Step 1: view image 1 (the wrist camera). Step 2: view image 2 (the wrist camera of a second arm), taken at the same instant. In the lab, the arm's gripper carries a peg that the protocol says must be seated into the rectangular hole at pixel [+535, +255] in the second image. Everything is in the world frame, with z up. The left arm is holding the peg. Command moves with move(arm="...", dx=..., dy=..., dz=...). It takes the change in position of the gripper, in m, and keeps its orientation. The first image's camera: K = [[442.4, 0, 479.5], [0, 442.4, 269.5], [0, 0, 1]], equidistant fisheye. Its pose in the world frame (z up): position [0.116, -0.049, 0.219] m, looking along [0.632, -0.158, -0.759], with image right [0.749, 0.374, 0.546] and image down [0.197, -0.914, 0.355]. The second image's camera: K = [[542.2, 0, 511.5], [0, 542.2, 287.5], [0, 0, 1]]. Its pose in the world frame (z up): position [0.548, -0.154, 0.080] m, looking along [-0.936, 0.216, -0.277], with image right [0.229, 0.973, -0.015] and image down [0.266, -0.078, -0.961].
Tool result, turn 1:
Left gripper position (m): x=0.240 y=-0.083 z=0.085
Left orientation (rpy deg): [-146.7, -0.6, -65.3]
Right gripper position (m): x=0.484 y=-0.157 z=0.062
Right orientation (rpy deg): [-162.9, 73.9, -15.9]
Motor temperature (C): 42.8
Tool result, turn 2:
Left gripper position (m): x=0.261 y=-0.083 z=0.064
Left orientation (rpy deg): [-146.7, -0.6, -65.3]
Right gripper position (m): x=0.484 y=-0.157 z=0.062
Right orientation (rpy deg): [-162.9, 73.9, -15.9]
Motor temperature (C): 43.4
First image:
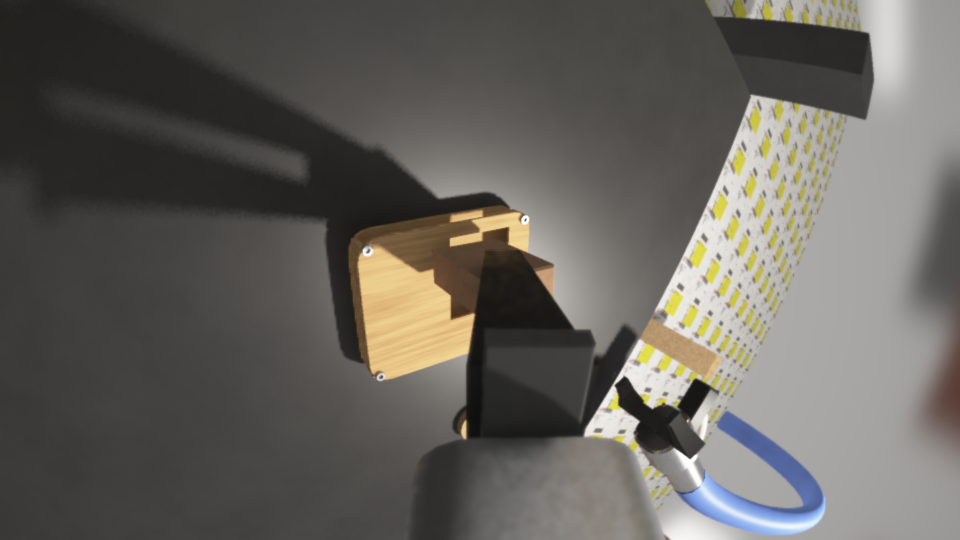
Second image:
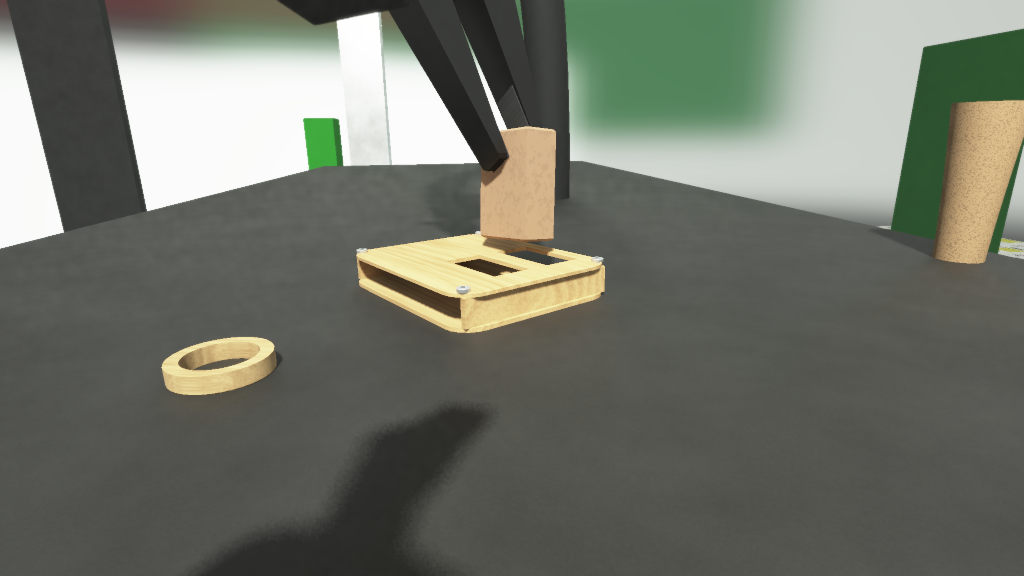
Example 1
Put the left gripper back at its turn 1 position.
move(arm="left", dx=-0.021, dy=0.000, dz=0.021)

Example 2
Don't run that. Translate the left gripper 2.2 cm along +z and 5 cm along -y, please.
move(arm="left", dx=0.000, dy=-0.050, dz=0.022)
